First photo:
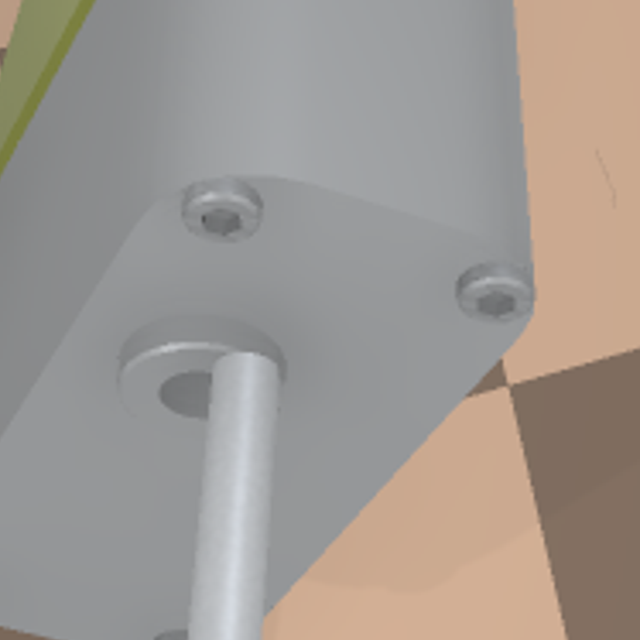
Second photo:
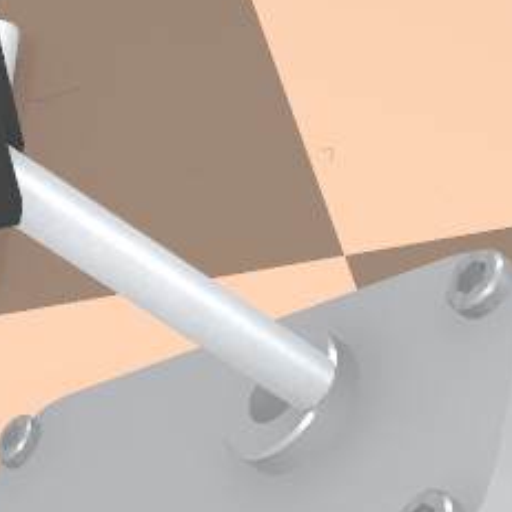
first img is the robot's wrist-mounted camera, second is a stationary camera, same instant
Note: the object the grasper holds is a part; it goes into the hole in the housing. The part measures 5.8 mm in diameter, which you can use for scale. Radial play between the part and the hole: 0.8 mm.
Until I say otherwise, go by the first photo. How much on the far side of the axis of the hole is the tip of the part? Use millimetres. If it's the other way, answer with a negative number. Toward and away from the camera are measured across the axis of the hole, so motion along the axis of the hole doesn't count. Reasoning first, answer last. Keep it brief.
The first photo: tip at [246, 370], hole at [200, 395]
The second photo: tip at [313, 383], hole at [275, 390]
Let g be the gap along the axis, d the offset away from the first photo's camera, and s the offset to the right in the first photo
s ≈ 3.9 mm
In the first photo it looks -2.3 mm out along the axis: 0.83 g + 0.55 d - 0.01 s = -2.3
In the second photo it looks -2.5 mm across the axis (down is positive): 0.82 d + 0.57 s = -2.5
Solving: g = 1.1 mm, d = -5.8 mm
=> -5.8
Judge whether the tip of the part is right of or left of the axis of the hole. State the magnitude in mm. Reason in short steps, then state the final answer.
Tip at [246, 370], hole at [200, 395]
Gap along the axis ≈ 1.1 mm
Pushed straight in, it lands at [246, 360]
Its miss has a component of 44.3 px right
Scale that way ≈ 11.27 px/mm
Offset = 44.3 / 11.27 = 3.9 mm
=> 3.9 mm right
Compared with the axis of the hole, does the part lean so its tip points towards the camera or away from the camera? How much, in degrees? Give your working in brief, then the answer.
If it were straight, the part would be seen about 56° from end-on
It's seen about 58° from end-on
Its rear end leans 58 - 56 = 2° away from the camera, so its tip points towards the camera
=> 2° towards
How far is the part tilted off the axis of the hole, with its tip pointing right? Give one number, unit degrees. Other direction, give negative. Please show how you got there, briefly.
Tip at [246, 370]
20 mm back along its center line: [229, 585]
If it were straight, that would be at [235, 580]
The difference has a component of 6.1 px left
At about 12.44 px/mm, that's 6.1 / 12.44 = 0.5 mm
Its rear end leans asin(0.5 / 20) = 1° that way, so its tip points right
=> 1
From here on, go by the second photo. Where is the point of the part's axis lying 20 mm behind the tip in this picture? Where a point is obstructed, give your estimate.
[150, 276]
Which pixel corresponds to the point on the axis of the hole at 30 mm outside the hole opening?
[42, 231]
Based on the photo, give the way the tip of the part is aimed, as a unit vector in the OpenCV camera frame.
[0.80, 0.51, 0.30]
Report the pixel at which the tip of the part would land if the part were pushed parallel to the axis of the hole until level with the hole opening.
[321, 388]
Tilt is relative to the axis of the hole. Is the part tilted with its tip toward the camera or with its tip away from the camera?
It's tilted 2° with its tip toward the camera.
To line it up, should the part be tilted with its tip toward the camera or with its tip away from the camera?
Tilt it 2° with its tip away from the camera.
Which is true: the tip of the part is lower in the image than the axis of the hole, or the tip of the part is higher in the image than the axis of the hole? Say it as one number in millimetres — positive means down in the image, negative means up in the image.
-2.6
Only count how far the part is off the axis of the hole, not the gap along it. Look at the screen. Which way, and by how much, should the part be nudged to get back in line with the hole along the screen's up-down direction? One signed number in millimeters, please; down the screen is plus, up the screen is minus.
+2.6 mm
